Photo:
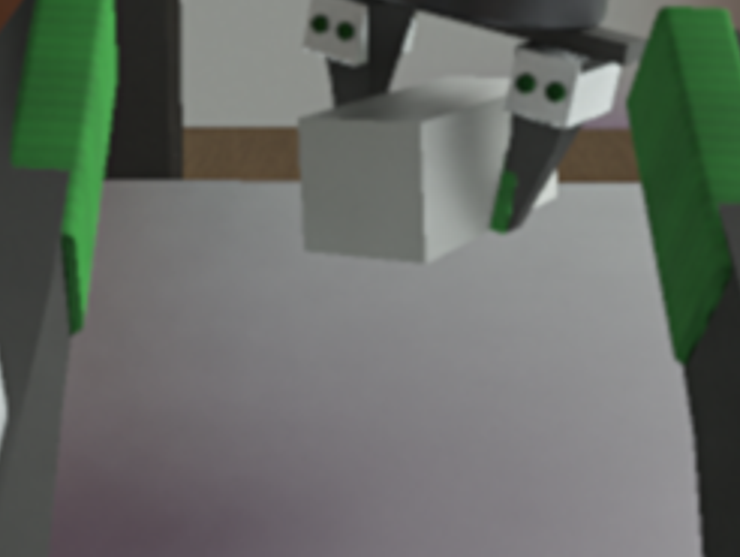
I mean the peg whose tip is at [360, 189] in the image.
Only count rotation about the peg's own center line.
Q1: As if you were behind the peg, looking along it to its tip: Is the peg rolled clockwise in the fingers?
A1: Yes
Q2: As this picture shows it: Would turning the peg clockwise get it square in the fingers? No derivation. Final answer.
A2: Yes
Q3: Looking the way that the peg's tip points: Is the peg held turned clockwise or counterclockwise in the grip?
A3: Clockwise
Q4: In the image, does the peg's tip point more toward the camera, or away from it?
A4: Toward
